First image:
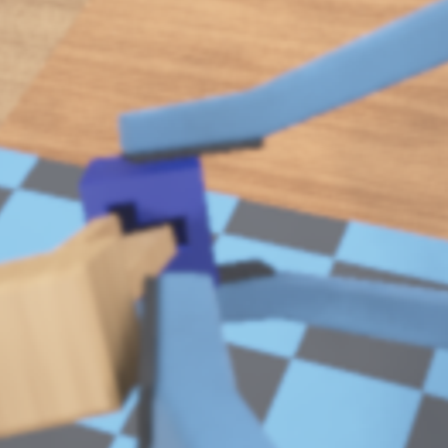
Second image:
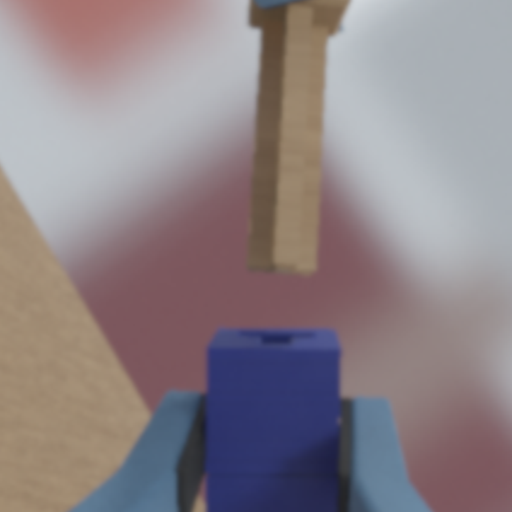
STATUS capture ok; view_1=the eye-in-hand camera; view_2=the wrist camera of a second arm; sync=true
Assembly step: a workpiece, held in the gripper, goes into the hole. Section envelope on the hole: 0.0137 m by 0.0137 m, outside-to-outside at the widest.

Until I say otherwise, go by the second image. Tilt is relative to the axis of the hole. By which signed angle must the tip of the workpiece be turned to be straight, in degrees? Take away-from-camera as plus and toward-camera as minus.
+9°
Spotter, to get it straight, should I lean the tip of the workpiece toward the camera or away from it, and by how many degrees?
Away from the camera, 9°
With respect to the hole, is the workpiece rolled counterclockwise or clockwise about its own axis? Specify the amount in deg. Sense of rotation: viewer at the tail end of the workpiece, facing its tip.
Counterclockwise, 6°
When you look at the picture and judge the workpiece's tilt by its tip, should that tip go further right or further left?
The tip should go further right.
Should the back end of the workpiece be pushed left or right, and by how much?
Left, 2°
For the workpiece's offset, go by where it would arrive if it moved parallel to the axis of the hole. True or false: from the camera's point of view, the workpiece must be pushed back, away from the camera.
False
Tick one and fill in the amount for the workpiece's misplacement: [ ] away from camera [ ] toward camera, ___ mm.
Away from camera, 2 mm
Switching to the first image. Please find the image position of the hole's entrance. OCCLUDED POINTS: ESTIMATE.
(149, 237)
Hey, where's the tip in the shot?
(138, 246)
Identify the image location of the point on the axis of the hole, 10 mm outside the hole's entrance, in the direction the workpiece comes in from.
(149, 248)
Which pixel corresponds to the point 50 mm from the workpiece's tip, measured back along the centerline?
(67, 317)
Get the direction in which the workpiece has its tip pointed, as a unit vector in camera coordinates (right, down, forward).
[0.14, -0.11, 0.99]
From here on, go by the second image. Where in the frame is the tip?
(282, 271)
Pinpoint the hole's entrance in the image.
(275, 337)
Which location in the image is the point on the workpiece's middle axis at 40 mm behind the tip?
(294, 57)
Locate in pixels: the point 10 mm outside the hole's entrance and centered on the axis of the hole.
(276, 283)
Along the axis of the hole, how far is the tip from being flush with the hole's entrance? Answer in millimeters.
12 mm
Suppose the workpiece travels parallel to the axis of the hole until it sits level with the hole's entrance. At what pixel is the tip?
(281, 336)
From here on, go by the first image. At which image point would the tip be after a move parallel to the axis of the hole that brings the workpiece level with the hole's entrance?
(139, 233)
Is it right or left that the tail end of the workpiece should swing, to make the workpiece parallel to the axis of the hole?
Right
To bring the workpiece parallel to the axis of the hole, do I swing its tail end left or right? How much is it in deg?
Right, 10°
